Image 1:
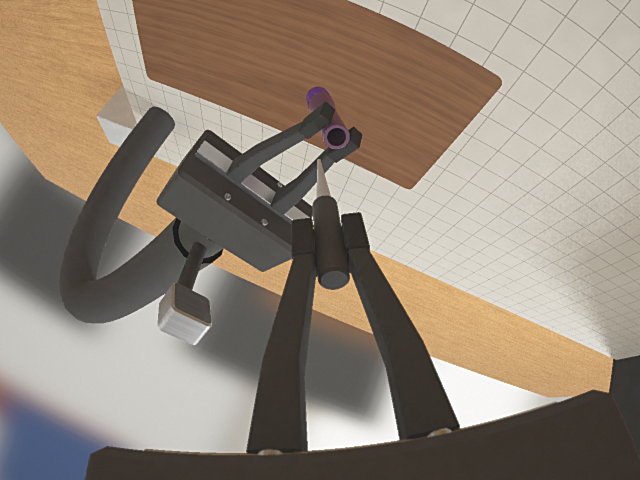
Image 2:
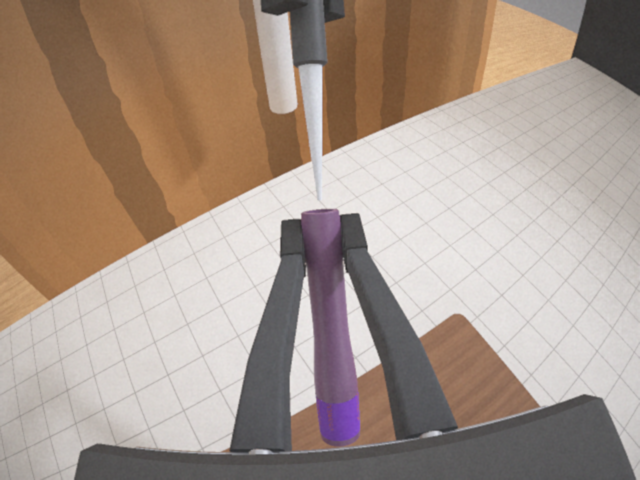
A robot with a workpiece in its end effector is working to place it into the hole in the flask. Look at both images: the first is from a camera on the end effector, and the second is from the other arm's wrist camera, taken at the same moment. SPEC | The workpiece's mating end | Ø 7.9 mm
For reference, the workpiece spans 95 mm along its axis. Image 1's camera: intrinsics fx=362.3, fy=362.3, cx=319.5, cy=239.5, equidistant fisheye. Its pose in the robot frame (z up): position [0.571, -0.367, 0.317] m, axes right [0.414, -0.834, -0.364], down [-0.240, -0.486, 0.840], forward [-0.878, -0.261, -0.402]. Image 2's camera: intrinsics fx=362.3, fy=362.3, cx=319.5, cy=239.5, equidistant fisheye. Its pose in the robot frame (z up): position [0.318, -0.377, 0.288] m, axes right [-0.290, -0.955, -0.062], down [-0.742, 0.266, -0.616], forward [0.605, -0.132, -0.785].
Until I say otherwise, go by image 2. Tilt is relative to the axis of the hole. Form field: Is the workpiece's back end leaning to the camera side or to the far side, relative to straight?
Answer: The back end leans 5° to the camera side.
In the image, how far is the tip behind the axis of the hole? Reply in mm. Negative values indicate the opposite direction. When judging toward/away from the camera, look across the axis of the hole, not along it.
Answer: -15.9
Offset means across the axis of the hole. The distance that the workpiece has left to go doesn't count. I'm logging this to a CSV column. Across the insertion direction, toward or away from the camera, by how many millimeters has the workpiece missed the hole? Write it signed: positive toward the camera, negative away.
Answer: 15.9
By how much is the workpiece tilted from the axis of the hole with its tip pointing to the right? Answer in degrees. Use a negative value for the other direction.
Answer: -1
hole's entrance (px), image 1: (336, 137)
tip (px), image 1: (318, 160)
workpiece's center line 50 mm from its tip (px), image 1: (325, 209)
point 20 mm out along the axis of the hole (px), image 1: (342, 148)
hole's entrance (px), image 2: (319, 210)
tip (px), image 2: (319, 199)
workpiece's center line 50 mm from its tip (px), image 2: (309, 56)
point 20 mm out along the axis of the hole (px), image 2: (315, 160)
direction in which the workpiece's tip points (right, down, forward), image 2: [0.07, 0.96, 0.29]
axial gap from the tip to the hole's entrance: 5.8 mm
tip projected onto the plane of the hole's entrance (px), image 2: (321, 216)
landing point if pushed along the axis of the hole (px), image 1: (317, 156)
